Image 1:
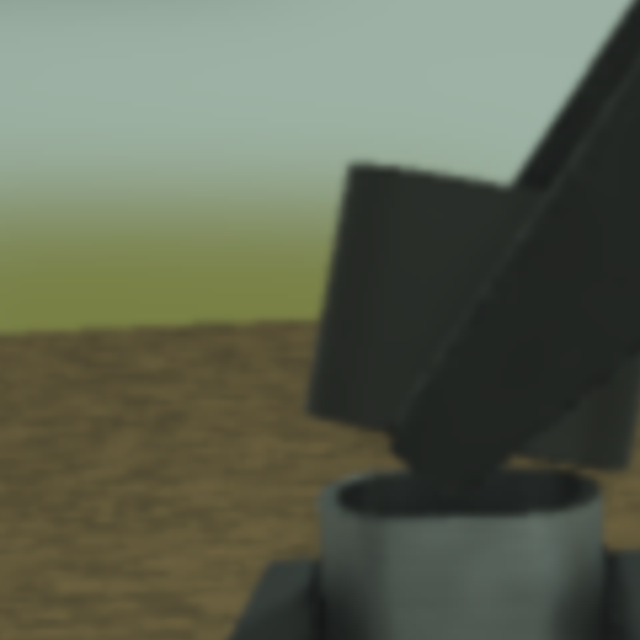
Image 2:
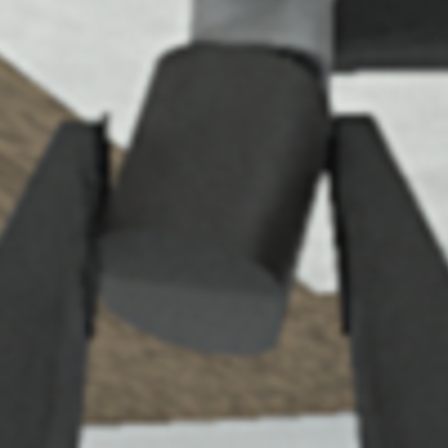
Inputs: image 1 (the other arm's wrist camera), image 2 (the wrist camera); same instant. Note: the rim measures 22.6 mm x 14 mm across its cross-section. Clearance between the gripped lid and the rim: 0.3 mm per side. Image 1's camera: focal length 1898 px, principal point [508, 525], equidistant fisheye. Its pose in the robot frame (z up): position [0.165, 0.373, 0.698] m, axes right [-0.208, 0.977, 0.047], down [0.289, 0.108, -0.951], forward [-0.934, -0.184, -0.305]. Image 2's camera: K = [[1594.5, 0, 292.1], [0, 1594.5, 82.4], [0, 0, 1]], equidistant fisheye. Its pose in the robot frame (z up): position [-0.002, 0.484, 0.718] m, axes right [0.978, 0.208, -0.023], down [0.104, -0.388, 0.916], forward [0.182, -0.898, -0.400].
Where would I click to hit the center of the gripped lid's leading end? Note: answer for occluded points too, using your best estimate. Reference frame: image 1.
[466, 442]
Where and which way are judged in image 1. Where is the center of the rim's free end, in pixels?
[459, 491]
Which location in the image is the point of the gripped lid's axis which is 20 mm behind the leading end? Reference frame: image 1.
[510, 196]
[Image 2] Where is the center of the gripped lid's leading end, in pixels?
[242, 115]
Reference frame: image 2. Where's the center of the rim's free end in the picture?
[261, 83]
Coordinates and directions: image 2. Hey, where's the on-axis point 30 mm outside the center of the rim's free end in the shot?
[251, 382]
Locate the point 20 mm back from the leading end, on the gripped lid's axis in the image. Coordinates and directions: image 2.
[188, 296]
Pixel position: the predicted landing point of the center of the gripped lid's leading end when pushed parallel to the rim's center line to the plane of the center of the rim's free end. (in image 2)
[243, 80]
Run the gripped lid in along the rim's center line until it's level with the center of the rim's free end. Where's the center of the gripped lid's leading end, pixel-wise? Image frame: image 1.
[467, 485]
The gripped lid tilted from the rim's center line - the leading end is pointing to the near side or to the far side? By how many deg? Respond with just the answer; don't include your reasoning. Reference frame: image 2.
Far side, 11.6°
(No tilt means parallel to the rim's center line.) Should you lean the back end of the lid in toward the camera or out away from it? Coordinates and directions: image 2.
away
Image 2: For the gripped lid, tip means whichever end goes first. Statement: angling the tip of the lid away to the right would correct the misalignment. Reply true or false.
false
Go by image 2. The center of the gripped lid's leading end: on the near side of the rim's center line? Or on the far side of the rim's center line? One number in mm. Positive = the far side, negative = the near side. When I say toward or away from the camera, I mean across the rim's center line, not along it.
-0.6
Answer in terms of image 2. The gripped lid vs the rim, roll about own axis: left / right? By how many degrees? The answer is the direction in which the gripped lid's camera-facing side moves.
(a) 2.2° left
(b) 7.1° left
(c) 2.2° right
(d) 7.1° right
c
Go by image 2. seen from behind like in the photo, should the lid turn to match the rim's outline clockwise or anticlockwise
anticlockwise
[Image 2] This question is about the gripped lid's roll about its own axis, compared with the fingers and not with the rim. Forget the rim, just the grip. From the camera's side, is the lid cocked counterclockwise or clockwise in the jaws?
clockwise
